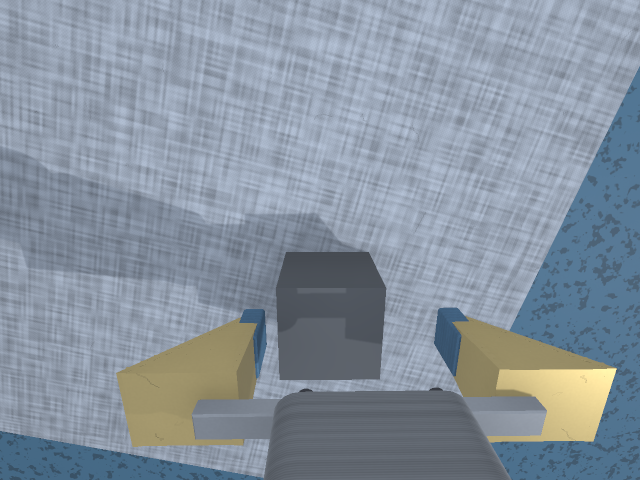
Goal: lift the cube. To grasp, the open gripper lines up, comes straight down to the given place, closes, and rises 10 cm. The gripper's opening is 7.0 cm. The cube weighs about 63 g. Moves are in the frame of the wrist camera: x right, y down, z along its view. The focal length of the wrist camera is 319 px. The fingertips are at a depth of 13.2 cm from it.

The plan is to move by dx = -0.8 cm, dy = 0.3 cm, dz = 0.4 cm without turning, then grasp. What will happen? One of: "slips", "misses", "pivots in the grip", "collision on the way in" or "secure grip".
secure grip
